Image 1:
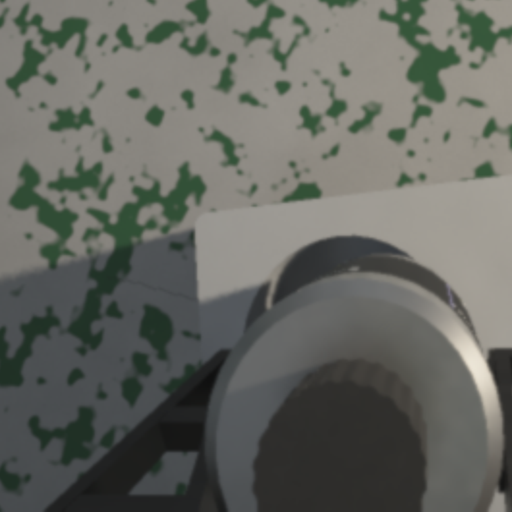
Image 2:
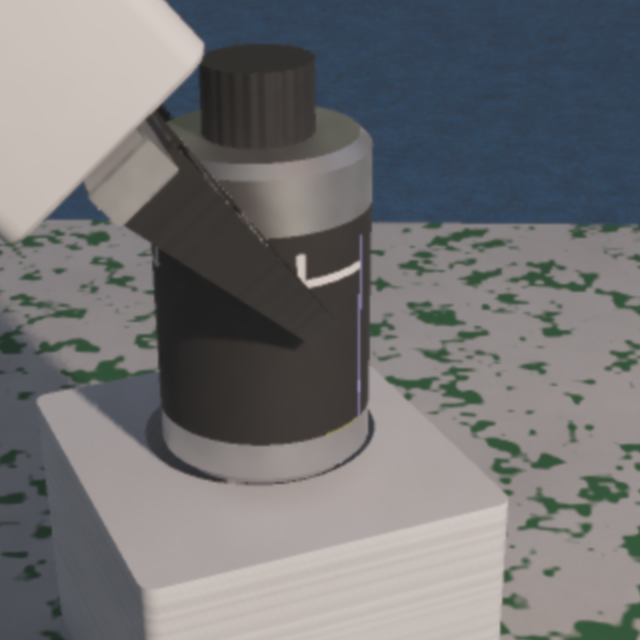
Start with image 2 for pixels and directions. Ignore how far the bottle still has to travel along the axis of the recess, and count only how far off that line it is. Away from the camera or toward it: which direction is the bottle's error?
Toward the camera.
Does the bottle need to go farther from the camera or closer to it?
Farther from the camera, by 7.2 mm.
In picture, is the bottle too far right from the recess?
Yes
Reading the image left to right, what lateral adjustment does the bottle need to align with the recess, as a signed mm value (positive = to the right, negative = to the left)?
-1.0 mm
